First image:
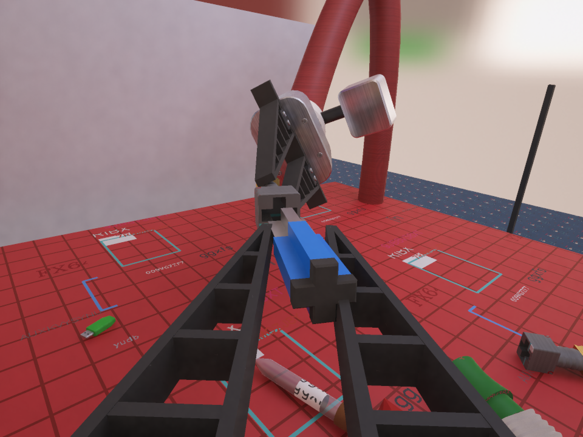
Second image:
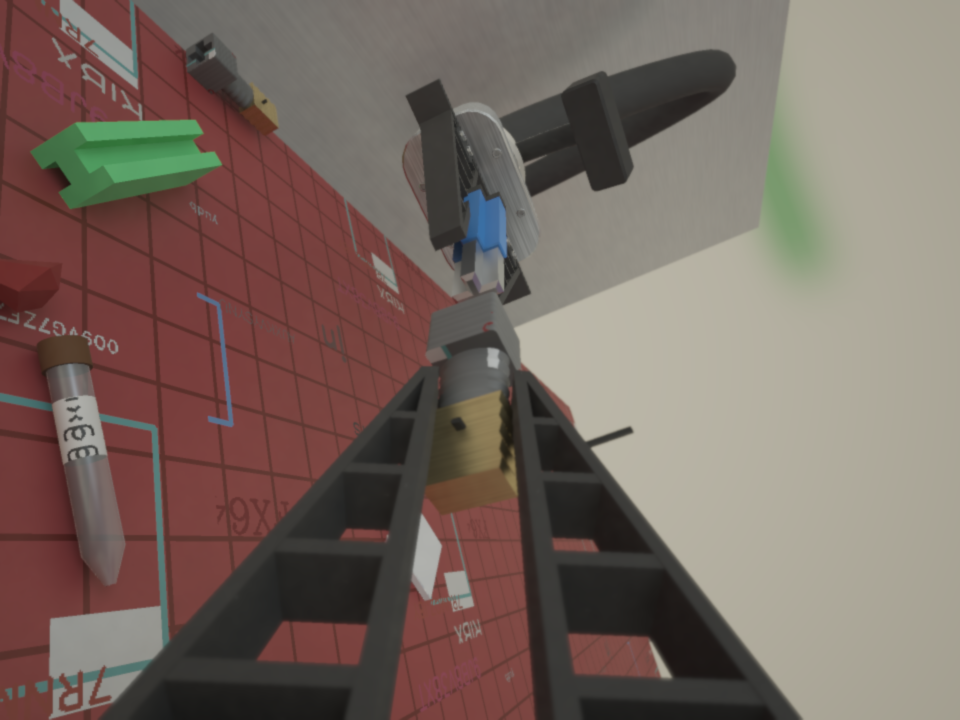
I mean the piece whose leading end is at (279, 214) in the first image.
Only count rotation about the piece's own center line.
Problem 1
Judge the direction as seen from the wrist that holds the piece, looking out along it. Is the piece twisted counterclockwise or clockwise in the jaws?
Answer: Counterclockwise
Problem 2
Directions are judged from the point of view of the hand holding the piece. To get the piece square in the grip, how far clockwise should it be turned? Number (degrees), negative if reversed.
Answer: 26
